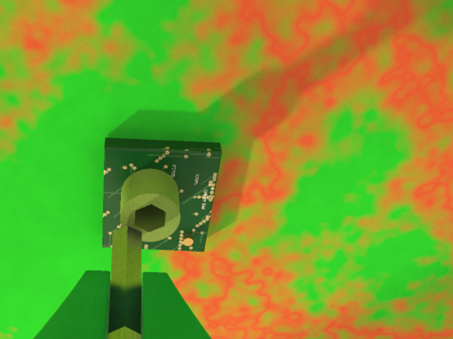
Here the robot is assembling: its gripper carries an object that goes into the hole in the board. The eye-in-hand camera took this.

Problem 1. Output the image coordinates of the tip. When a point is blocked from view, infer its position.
(127, 235)

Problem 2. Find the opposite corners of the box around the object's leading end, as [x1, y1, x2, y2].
[114, 226, 139, 244]

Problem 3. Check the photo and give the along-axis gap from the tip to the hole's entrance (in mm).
2.0

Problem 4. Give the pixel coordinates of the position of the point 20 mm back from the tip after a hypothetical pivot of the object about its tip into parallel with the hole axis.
(125, 285)

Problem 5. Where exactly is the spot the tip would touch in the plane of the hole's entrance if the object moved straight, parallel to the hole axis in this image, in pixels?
(127, 231)

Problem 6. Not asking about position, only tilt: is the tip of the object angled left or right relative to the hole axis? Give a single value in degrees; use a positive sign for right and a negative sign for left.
0

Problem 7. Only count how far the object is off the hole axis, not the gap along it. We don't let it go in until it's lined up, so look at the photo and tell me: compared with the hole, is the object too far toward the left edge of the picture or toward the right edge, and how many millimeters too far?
Toward the left edge, 6.2 mm

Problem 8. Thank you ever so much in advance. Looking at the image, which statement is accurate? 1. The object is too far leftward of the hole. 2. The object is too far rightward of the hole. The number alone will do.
1

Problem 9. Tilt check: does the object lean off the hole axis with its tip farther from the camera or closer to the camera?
Closer

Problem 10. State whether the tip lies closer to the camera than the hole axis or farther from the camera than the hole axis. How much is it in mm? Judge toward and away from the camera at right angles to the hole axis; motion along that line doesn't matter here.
4.3 mm farther

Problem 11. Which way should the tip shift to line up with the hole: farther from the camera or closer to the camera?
Closer
